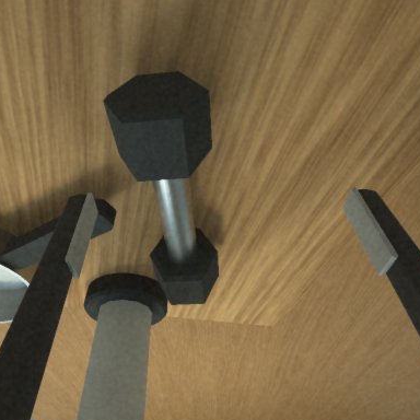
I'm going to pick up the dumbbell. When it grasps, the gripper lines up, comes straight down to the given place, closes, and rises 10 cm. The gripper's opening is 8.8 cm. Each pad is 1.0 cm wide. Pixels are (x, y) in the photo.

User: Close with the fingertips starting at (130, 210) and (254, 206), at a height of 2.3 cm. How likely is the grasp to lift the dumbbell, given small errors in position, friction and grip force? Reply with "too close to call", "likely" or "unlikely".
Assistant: likely
